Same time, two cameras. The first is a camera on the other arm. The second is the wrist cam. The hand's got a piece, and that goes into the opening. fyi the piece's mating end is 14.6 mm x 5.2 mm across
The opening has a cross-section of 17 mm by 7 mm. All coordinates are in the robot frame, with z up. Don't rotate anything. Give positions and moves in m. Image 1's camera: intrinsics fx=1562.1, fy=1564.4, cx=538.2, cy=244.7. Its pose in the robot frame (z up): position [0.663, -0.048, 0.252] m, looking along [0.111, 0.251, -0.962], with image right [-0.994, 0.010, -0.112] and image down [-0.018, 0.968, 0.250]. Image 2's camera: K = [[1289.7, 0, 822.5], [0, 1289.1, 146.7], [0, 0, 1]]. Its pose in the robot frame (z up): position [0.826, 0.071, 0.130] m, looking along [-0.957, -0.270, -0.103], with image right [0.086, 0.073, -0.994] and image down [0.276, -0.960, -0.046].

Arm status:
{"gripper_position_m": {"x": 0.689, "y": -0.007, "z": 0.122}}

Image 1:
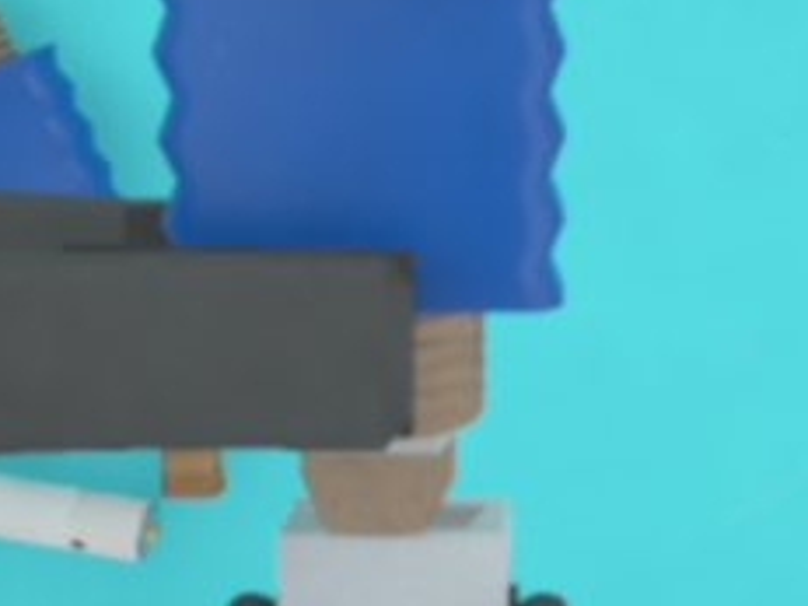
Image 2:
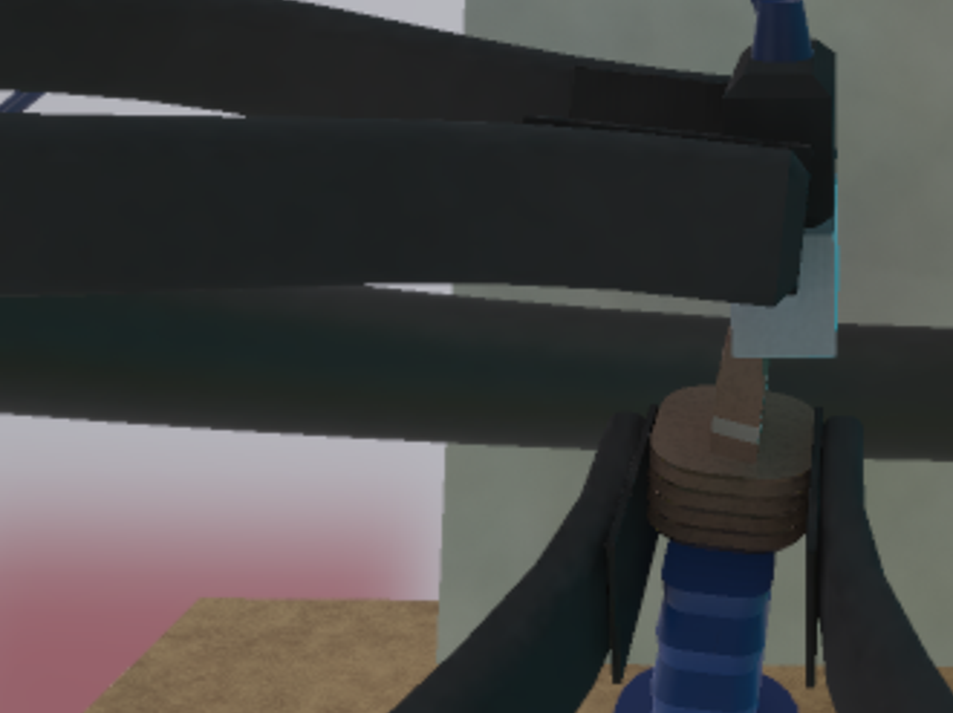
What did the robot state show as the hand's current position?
{"x": 0.689, "y": -0.007, "z": 0.122}
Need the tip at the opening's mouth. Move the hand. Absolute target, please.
{"x": 0.688, "y": -0.006, "z": 0.117}
